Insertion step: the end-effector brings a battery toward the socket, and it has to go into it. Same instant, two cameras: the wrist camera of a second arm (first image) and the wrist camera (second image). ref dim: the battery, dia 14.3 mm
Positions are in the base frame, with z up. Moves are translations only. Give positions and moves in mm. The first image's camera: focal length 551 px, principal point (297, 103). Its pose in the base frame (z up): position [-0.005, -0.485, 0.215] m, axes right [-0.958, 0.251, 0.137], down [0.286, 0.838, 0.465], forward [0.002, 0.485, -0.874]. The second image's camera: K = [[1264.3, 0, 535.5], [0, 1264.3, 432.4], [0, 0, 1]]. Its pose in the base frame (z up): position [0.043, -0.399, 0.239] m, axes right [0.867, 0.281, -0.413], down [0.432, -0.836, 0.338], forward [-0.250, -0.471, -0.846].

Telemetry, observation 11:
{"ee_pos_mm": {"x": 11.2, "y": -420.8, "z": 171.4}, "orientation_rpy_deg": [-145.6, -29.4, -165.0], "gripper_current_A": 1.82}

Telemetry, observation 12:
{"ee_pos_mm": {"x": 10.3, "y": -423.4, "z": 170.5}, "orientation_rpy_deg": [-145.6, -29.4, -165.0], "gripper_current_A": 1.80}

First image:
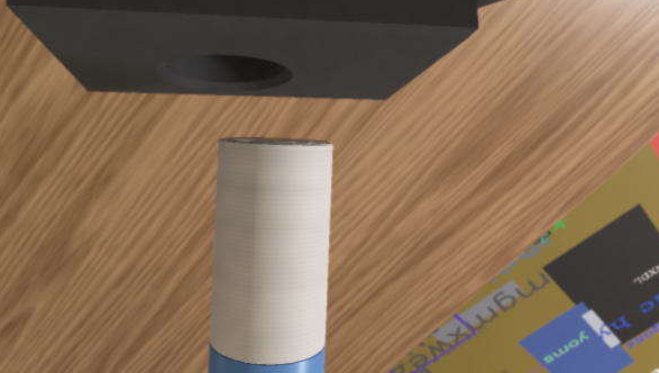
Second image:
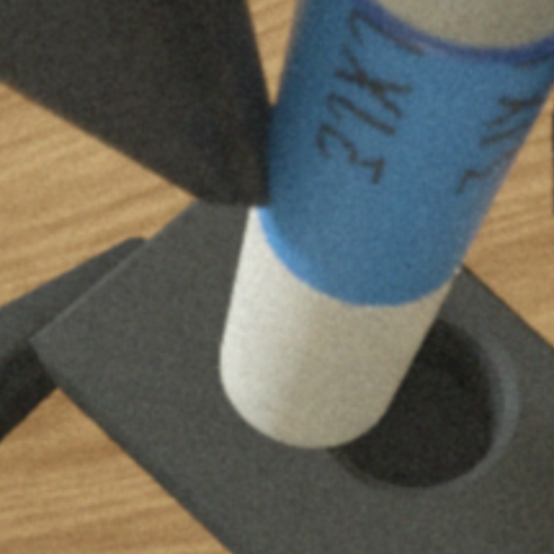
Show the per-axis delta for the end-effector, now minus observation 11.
{"x": -0.9, "y": -2.6, "z": -0.9}
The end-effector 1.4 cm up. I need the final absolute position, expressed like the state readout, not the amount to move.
{"x": 10.3, "y": -423.4, "z": 184.5}
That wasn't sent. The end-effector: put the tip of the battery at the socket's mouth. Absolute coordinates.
{"x": 15.0, "y": -428.3, "z": 158.2}
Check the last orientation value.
[-145.6, -29.4, -165.0]
